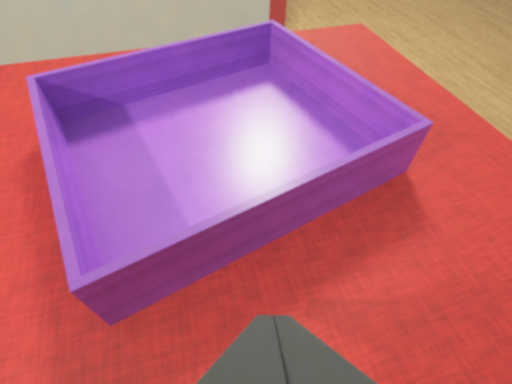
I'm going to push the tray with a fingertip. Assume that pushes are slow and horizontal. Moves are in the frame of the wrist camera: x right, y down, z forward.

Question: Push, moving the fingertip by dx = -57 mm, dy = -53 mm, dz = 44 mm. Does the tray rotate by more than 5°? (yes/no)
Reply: yes

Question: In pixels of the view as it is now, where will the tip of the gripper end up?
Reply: (158, 182)

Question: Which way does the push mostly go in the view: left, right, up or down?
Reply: up
